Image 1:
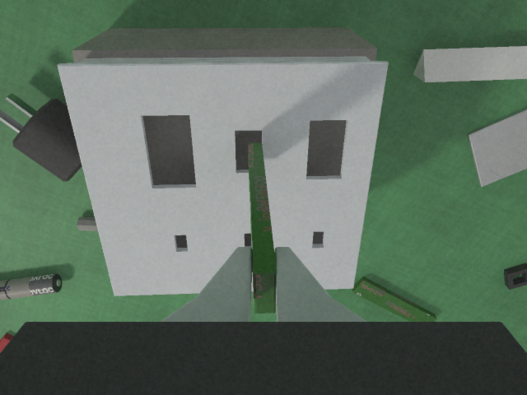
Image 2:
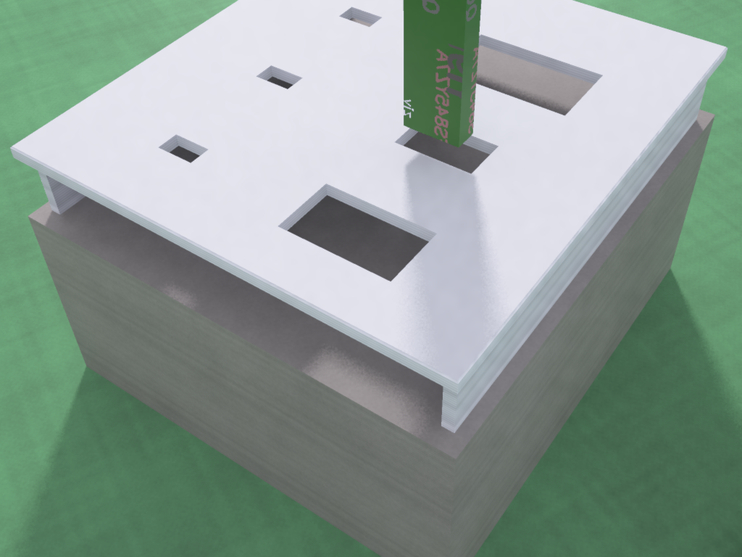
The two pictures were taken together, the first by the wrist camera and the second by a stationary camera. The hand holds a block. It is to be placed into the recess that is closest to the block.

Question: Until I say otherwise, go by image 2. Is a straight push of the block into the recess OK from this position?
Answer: Yes. It's lined up and straight, so guide it straight in.
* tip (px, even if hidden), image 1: (255, 158)
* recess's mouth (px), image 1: (248, 152)
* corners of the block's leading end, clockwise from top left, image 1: (249, 144), (260, 144), (260, 171), (250, 171)
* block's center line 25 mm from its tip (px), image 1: (257, 186)
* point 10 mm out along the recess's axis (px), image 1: (249, 162)
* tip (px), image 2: (437, 131)
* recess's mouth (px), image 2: (446, 144)
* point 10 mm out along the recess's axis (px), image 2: (447, 107)
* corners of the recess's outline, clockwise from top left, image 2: (394, 142), (422, 116), (498, 146), (471, 173)
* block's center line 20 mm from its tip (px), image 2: (440, 52)
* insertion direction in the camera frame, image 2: [0.03, 0.70, 0.72]
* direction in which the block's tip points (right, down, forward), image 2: [0.03, 0.70, 0.72]
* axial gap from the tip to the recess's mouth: 4.7 mm
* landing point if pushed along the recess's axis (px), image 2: (437, 149)
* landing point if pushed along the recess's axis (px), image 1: (254, 153)
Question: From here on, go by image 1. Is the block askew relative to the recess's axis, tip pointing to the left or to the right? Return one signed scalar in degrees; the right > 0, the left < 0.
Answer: 0
